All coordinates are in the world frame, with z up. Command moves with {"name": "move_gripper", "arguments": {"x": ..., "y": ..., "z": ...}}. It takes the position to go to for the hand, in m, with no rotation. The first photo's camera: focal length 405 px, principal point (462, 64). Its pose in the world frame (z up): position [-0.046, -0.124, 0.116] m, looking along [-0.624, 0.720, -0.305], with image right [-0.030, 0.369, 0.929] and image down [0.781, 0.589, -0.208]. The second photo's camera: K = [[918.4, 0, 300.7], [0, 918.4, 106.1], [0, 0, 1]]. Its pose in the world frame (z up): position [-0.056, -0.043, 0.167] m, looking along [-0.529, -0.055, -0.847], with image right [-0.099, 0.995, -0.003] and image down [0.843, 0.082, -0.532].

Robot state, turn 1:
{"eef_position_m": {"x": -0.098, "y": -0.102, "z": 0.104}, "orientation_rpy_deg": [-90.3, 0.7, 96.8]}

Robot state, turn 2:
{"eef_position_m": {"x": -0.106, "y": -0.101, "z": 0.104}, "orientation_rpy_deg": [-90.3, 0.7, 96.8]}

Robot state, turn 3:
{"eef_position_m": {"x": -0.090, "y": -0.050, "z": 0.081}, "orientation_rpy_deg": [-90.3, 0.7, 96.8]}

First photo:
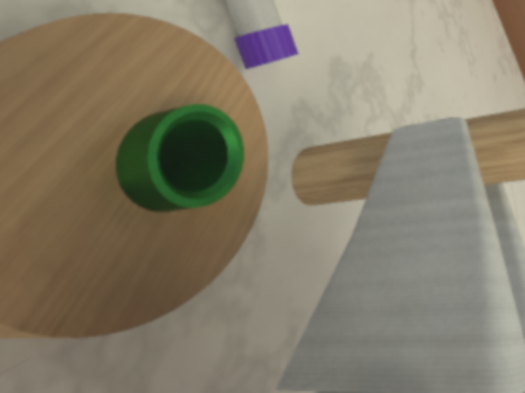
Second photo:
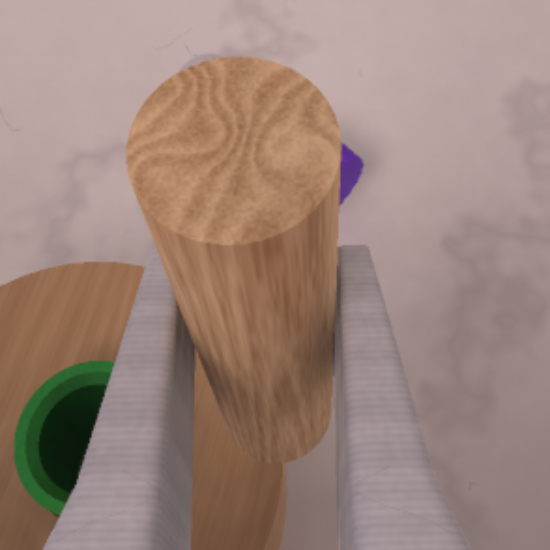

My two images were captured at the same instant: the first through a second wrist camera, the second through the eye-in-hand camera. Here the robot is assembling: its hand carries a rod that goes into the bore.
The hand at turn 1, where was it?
{"x": -0.098, "y": -0.102, "z": 0.104}

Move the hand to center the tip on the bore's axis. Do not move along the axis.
{"name": "move_gripper", "arguments": {"x": -0.085, "y": -0.075, "z": 0.081}}

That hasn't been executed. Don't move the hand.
{"name": "move_gripper", "arguments": {"x": -0.090, "y": -0.050, "z": 0.081}}
